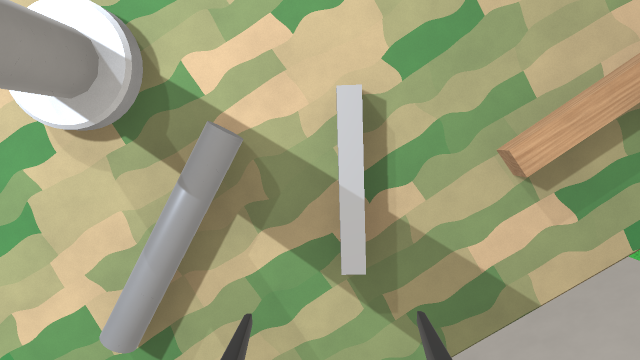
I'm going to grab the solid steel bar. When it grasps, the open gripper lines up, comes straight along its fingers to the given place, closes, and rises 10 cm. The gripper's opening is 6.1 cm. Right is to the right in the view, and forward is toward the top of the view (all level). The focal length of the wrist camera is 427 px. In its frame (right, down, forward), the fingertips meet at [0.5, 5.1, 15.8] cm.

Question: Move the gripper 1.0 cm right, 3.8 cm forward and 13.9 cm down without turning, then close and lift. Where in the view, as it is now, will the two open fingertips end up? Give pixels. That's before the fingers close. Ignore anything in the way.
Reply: [302, 182] and [391, 181]

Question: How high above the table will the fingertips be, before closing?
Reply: 1.7 cm

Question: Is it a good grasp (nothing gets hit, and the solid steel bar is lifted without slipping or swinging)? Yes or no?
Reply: Yes

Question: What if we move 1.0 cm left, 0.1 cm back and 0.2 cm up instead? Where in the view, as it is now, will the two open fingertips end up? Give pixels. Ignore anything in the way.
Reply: [224, 321] and [390, 320]

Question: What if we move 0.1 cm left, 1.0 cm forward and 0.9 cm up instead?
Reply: [245, 301] and [421, 299]

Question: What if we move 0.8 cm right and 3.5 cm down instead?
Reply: [282, 286] and [418, 285]

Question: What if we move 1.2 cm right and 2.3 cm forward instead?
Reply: [284, 257] and [452, 254]

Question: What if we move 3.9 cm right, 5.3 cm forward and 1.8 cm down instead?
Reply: [355, 172] and [509, 169]
